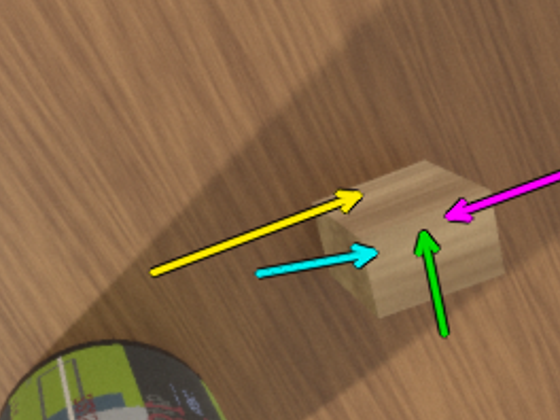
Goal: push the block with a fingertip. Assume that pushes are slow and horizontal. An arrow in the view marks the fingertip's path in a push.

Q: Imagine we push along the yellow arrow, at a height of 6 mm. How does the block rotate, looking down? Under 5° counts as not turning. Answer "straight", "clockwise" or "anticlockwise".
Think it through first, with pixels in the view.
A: The push goes from (153, 272) to (357, 195).
In the view, it goes mostly right.
The center of mass is at (402, 236). Projected to the push's height, it's at (384, 224).
The push's line passes above the center of mass.
Pushing right, above the center of mass, turns it clockwise.
Answer: clockwise
